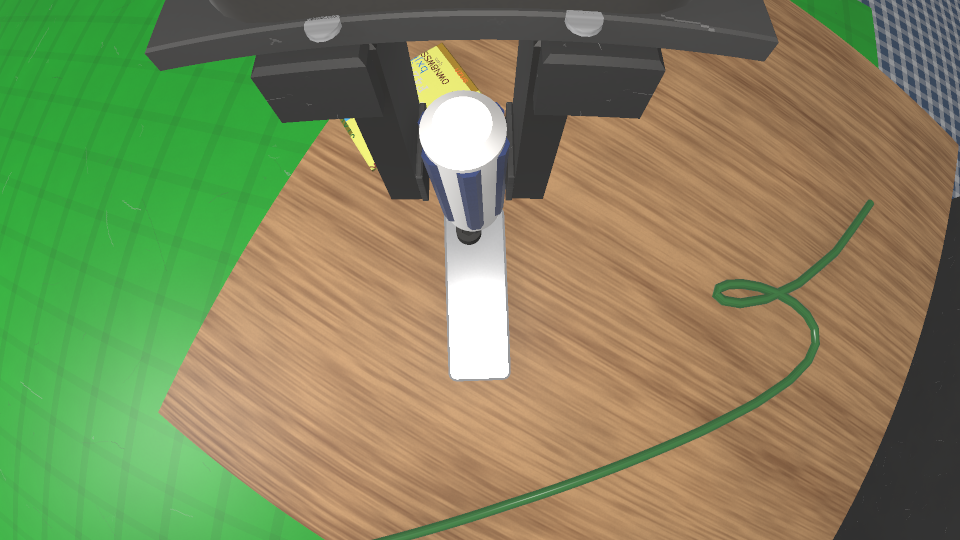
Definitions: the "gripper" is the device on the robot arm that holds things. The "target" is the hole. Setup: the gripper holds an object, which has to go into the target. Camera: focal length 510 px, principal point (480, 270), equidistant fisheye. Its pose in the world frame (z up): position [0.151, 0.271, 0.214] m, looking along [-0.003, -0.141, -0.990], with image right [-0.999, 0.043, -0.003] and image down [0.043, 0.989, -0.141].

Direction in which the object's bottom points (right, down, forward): [0.02, 0.12, 0.99]
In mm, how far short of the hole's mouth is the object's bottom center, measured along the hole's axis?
Unclear when looking along the axis: about 0 to 6 mm. A look from the side would settle it.
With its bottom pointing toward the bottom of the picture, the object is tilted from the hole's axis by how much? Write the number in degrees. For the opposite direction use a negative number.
-1
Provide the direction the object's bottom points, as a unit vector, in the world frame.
[-0.02, -0.02, -1.00]
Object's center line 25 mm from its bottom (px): (473, 213)
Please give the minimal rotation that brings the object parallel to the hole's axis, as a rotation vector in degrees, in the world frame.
[1, -1, 0]
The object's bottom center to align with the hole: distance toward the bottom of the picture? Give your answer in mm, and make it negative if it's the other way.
0.5
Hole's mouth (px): (468, 228)
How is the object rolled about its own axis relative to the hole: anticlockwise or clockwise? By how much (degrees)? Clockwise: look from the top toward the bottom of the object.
2 degrees clockwise
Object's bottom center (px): (475, 227)
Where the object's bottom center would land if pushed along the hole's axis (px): (475, 227)
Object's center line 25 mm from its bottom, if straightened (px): (475, 211)
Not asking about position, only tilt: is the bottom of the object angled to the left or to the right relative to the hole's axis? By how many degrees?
1 degree right
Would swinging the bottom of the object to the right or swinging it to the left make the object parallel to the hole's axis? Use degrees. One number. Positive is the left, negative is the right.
1
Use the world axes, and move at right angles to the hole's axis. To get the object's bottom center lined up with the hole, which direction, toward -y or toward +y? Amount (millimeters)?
0.4 mm +y
